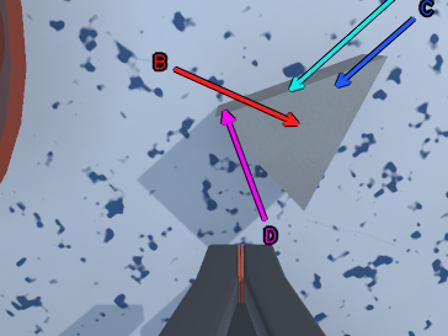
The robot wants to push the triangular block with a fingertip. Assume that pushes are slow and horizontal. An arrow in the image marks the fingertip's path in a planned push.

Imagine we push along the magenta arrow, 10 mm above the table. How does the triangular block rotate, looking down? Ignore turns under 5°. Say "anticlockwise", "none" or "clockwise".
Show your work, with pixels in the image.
The push goes from [264, 219] to [224, 112].
In the image, it goes mostly up.
The center of mass is at [295, 123].
The push's line passes left of the center of mass.
Pushing up, left of the center of mass, turns it clockwise.
Answer: clockwise
